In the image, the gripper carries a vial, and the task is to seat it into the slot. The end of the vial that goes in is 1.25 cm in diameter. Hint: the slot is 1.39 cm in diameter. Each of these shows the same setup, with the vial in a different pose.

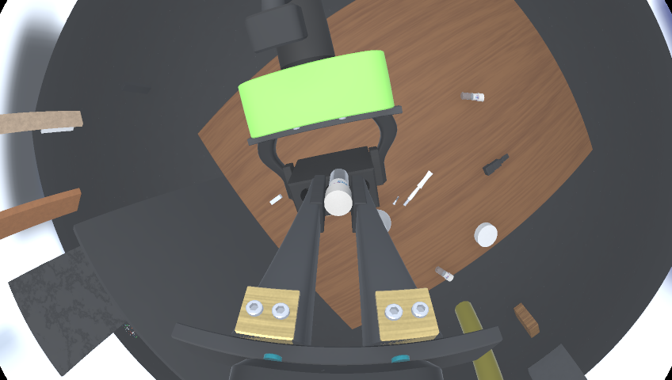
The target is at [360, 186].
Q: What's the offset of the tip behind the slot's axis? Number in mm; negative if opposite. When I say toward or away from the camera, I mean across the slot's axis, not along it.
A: -10.9

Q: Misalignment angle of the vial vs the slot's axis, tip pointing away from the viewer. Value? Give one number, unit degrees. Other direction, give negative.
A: 7

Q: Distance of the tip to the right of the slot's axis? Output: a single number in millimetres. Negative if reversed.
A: -14.3
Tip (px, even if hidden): [339, 176]
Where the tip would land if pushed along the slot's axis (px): [339, 174]

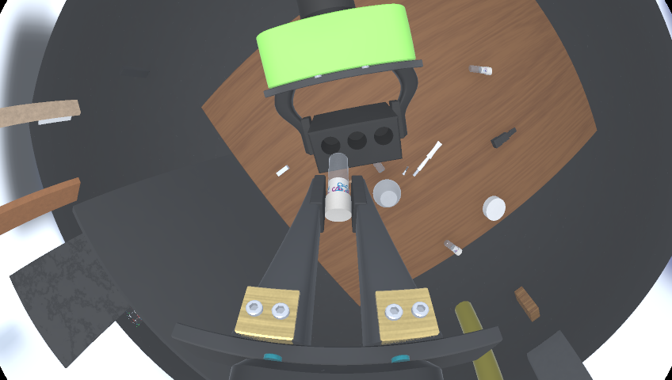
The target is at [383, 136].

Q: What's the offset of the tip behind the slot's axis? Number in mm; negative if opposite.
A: 3.5

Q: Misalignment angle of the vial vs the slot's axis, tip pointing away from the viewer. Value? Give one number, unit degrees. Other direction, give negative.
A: -20

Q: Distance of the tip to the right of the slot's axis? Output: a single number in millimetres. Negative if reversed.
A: -33.6
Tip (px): [338, 158]
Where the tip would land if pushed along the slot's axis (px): [338, 150]

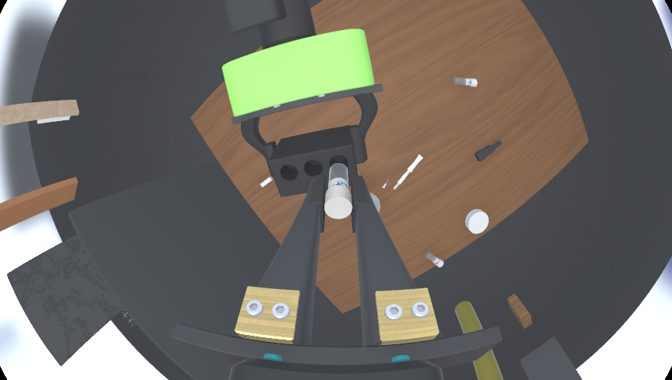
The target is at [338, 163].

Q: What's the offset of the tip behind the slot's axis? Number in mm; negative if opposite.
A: 0.0

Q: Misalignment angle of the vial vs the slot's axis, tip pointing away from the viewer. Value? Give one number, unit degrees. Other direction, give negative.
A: 0

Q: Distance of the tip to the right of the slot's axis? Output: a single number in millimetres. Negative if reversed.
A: -0.2
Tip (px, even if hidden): [338, 170]
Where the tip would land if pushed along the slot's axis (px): [338, 163]

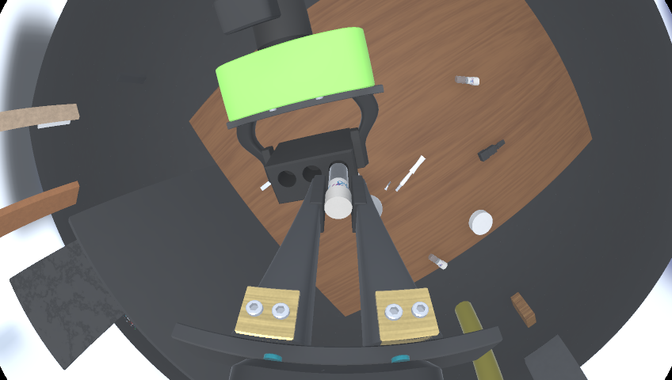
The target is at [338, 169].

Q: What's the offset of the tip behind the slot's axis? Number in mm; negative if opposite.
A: 0.0

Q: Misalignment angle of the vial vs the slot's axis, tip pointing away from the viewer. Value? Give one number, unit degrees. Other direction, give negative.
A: 0

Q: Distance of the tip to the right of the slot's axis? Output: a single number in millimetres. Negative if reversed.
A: 0.0
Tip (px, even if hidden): [338, 170]
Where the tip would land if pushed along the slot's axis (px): [338, 169]

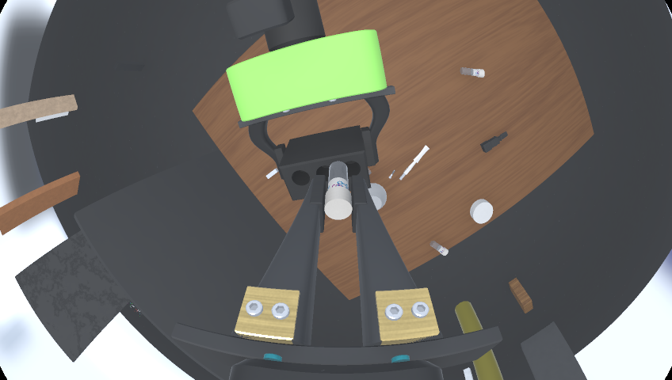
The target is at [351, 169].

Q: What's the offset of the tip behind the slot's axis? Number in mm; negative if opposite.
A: -5.6

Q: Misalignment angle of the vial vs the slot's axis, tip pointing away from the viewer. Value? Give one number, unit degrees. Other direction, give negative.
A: 1

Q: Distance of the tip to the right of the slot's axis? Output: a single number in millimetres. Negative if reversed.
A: -9.0
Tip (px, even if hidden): [338, 168]
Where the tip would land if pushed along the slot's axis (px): [338, 162]

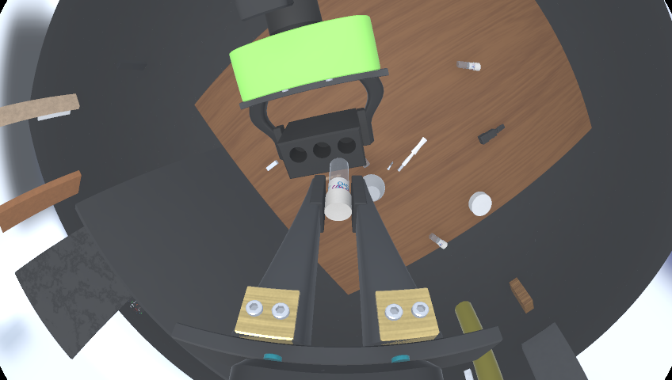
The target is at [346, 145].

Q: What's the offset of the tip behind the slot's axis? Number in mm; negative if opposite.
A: 3.6

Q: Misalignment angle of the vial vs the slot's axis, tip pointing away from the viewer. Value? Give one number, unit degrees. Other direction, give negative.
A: -6

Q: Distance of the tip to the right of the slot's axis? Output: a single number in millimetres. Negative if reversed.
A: -5.6
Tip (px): [339, 164]
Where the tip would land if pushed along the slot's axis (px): [339, 150]

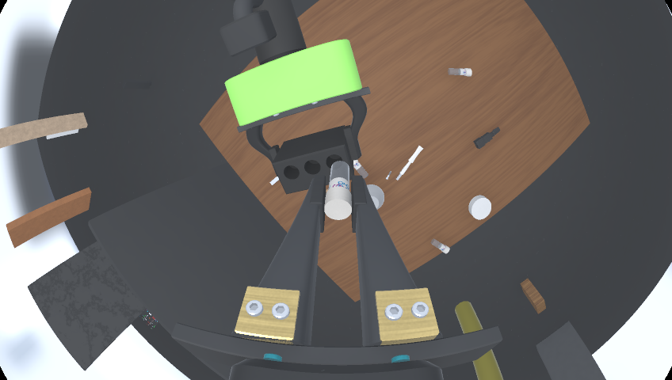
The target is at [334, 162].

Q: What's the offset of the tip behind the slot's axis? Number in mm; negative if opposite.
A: -11.4

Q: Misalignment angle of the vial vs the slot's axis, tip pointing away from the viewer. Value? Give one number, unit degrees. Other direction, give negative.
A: -2

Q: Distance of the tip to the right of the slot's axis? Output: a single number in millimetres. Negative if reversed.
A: 4.5
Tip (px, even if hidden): [340, 168]
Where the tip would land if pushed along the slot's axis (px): [340, 149]

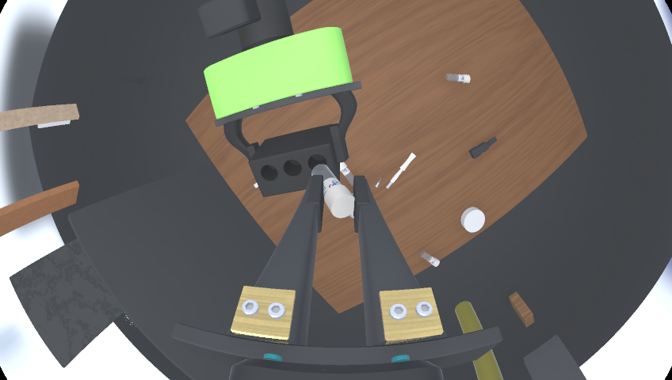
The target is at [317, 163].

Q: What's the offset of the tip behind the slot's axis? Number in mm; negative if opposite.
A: 0.6

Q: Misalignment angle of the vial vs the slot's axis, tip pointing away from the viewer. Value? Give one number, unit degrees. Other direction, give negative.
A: 5

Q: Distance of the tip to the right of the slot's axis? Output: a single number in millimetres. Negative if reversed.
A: 2.8
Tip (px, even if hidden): [319, 171]
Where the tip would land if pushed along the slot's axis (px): [321, 164]
